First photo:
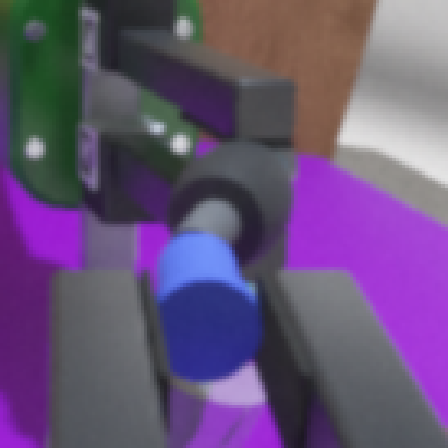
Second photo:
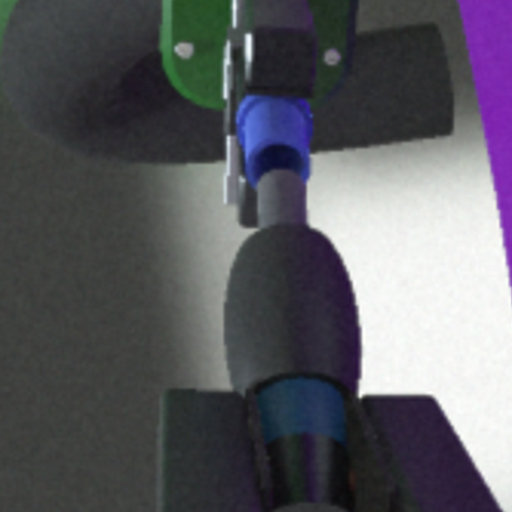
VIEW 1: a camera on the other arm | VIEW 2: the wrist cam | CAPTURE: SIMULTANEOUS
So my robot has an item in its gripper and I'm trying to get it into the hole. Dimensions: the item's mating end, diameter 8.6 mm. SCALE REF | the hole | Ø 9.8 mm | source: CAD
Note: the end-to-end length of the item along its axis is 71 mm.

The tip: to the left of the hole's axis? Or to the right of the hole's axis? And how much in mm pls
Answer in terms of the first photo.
0.2 mm left

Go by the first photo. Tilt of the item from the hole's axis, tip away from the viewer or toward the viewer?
toward

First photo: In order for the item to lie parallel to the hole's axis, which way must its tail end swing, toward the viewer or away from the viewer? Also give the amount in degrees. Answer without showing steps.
6° toward
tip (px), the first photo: (191, 252)
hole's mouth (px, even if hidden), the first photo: (196, 271)
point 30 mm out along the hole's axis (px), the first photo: (186, 213)
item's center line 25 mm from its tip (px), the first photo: (223, 215)
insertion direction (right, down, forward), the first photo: [-0.05, 0.37, -0.93]
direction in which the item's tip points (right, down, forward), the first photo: [-0.32, 0.31, -0.89]
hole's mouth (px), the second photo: (278, 167)
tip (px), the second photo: (280, 186)
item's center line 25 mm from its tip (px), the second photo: (289, 287)
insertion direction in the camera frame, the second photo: [0.06, -0.58, 0.81]
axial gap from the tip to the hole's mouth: 8.9 mm
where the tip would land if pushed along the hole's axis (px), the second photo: (278, 166)
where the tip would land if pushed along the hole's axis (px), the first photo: (194, 271)

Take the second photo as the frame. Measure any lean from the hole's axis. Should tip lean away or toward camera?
away

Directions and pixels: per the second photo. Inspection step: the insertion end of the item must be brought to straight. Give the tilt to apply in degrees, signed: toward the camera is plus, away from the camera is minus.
-16°
